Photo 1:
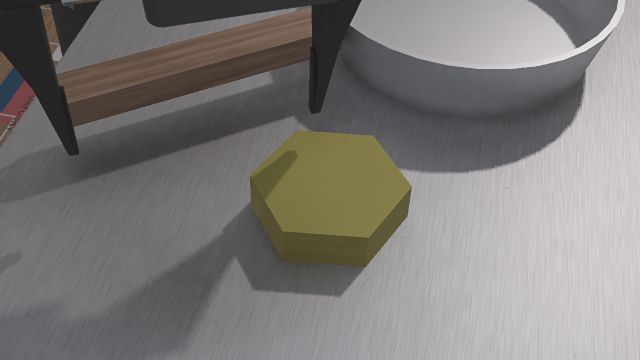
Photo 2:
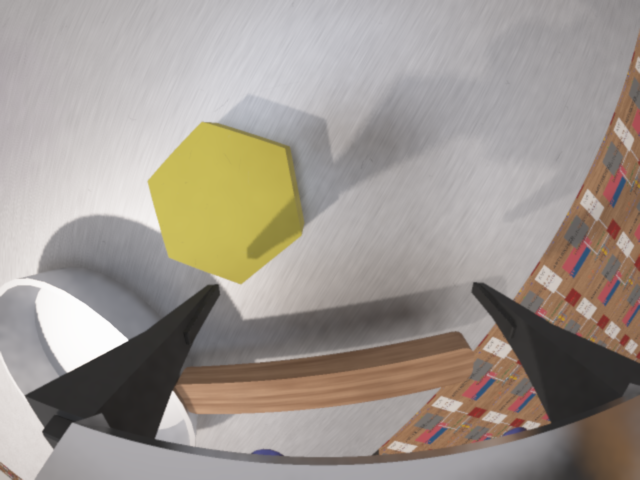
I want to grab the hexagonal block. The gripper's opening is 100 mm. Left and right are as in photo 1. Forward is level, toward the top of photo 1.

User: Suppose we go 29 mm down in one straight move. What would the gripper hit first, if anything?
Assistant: The hexagonal block
